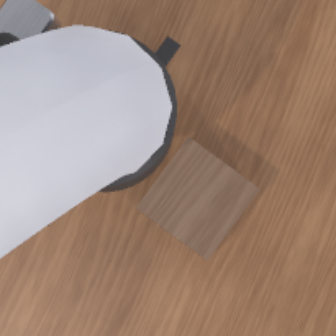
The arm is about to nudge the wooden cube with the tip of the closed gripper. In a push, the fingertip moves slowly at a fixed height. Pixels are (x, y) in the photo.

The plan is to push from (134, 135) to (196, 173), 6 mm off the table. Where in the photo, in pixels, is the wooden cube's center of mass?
(196, 199)

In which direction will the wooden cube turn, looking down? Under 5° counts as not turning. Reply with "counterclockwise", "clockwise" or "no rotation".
clockwise
